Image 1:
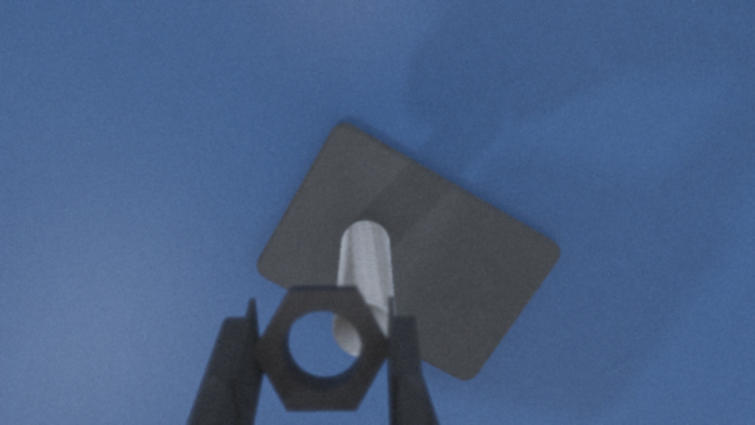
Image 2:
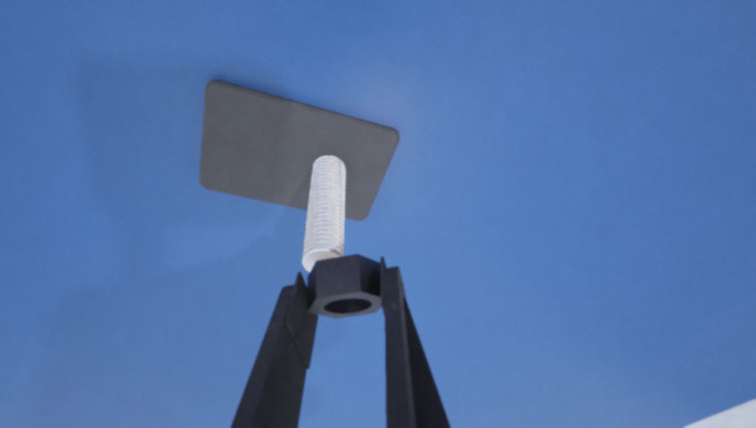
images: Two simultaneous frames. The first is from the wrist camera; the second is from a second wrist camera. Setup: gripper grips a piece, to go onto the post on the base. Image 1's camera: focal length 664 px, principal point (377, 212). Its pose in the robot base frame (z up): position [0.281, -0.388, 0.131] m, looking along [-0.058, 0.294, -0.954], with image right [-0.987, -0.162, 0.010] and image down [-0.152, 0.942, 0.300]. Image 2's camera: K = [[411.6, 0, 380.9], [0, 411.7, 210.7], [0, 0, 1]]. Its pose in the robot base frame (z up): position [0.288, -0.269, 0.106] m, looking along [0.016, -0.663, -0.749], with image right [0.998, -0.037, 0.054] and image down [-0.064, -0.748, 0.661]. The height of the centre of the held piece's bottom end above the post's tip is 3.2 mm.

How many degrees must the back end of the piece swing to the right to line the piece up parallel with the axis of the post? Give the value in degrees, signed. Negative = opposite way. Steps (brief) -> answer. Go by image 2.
Leading end at (345, 270)
10 mm back along its center line: (348, 313)
If it were straight, that would be at (345, 306)
The difference has a component of 3.7 px to the right
At about 4.7 px/mm, that's 3.7 / 4.7 = 0.8 mm
Its back end leans asin(0.8 / 10) = 5° that way, so its leading end points to the left
So: -5
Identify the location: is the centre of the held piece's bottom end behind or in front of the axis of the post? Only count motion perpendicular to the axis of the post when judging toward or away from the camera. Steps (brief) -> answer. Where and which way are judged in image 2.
Image 2: leading end at (345, 270), post at (322, 263)
Image 1: leading end at (325, 340), post at (363, 329)
Let g be the gap along the axis, d the offset away from image 2's camera, and s the offset to the right in image 2
s ≈ 5.4 mm
In image 2 it looks 1.2 mm out along the axis: 0.75 g + 0.66 d - 0.02 s = 1.2
In image 1 it looks 1.6 mm out along the axis: 0.46 g - 0.85 d - 0.24 s = 1.6
Solving: g = 3.2 mm, d = -1.7 mm
So: in front
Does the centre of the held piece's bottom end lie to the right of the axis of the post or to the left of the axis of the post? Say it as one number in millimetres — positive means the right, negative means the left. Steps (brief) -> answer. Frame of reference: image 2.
Leading end at (345, 270), post at (322, 263)
Gap along the axis ≈ 3.2 mm
Pushed straight on, it lands at (346, 259)
Its miss has a component of 23.1 px to the right
Scale that way ≈ 4.28 px/mm
Offset = 23.1 / 4.28 = 5.4 mm
So: 5.4
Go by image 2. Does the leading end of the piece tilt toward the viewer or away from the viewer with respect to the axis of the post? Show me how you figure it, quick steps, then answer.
If it were straight, the piece would be seen about 49° from end-on
It's seen about 68° from end-on
Its back end leans 68 - 49 = 19° away from the viewer, so its leading end points toward the viewer
So: toward
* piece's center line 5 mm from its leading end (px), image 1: (323, 346)
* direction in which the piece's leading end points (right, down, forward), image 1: [-0.03, 0.02, 1.00]
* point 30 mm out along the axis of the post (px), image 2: (314, 388)
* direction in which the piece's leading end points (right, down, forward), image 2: [-0.10, -0.86, 0.50]
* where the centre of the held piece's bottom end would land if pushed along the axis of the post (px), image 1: (326, 329)
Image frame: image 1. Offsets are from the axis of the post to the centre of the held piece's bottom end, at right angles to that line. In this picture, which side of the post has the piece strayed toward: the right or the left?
It has strayed toward the left.
